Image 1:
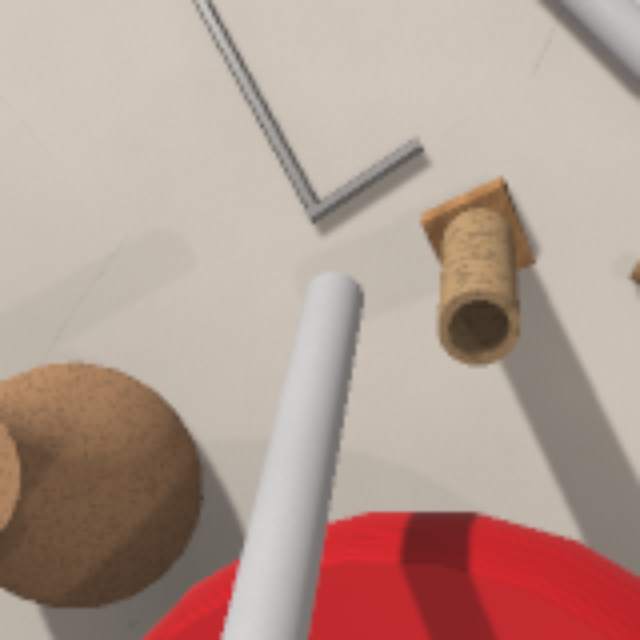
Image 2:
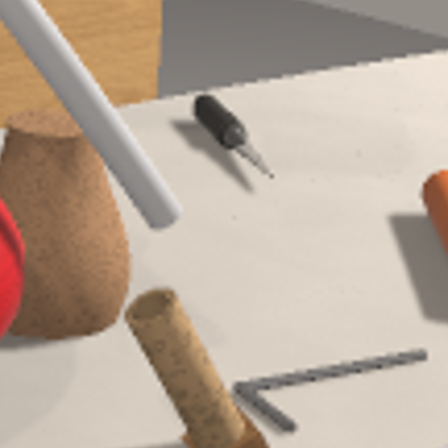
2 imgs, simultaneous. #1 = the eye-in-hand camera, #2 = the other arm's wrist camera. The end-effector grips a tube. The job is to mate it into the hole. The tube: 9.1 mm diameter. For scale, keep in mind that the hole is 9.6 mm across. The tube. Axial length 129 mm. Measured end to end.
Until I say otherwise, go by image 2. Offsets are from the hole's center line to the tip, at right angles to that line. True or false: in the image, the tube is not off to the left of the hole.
True

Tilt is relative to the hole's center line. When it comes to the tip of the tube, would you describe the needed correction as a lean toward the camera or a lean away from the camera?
Away

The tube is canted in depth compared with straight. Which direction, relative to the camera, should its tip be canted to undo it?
Away from the camera

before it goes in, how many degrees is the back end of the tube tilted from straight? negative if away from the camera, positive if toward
-2°

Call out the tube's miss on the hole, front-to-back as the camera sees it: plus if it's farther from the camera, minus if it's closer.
+19.4 mm

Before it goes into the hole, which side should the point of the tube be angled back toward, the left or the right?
It should be angled back toward the left.
